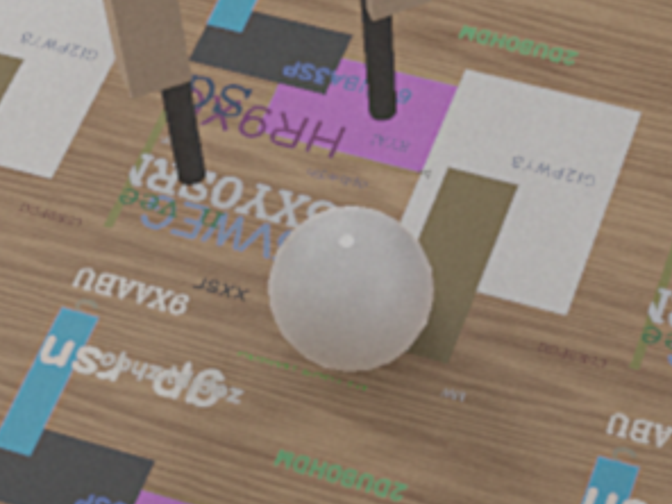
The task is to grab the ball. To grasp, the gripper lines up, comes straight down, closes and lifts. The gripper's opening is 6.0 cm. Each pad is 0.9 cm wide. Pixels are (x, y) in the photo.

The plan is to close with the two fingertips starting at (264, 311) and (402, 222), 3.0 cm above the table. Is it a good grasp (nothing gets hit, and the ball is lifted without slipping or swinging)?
Yes
